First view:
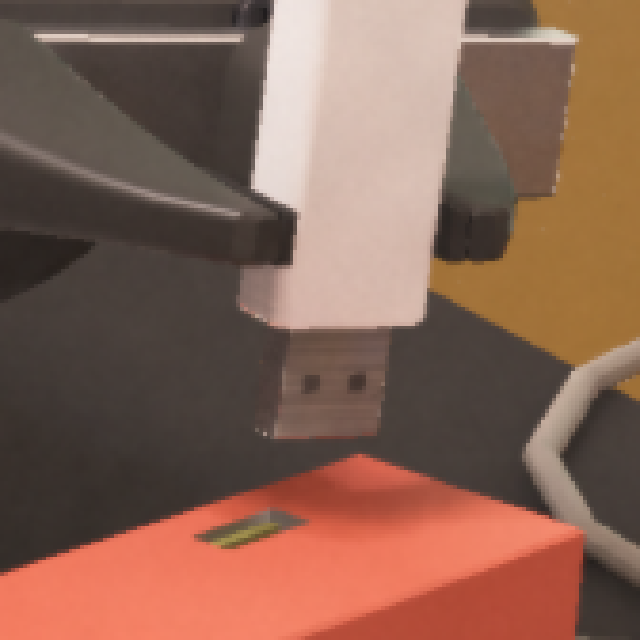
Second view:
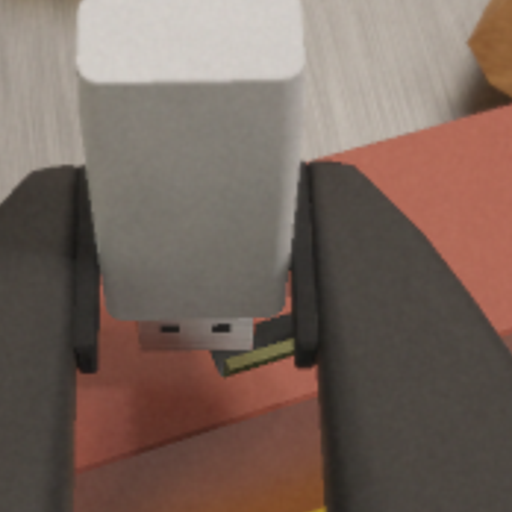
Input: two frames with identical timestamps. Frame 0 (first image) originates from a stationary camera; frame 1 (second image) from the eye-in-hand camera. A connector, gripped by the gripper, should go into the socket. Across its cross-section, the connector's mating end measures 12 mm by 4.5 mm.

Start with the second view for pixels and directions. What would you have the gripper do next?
Tilt the connector's top 4.3 degrees right and 2.8 degrees away from the camera, pivoting on its tip. Twist it 19.6 degrees counterclockwise, as seen from its top. Move the connector 8 mm right and 5 mm away from the camera. Then guide it straight in.
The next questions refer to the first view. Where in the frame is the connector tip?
[315, 431]
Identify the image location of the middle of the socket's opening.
[251, 529]
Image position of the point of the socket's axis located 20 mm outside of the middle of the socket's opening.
[264, 338]
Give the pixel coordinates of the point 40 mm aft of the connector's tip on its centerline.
[366, 39]
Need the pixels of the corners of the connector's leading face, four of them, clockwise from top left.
[252, 427], [355, 423], [378, 436], [274, 440]
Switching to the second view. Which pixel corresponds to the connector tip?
[195, 332]
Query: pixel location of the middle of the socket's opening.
[265, 342]
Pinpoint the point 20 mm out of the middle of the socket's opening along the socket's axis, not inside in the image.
[287, 253]
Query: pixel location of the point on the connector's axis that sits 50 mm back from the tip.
[190, 55]
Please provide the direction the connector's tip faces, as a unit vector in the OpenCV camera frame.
[0.01, 0.53, 0.85]
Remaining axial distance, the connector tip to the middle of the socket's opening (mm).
8 mm
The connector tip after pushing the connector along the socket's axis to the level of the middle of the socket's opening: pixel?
[190, 365]
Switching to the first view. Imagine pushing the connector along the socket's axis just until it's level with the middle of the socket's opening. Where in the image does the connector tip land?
[309, 508]
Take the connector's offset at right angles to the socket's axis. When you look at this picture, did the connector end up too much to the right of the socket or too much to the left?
right
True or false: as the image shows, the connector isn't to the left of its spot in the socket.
True
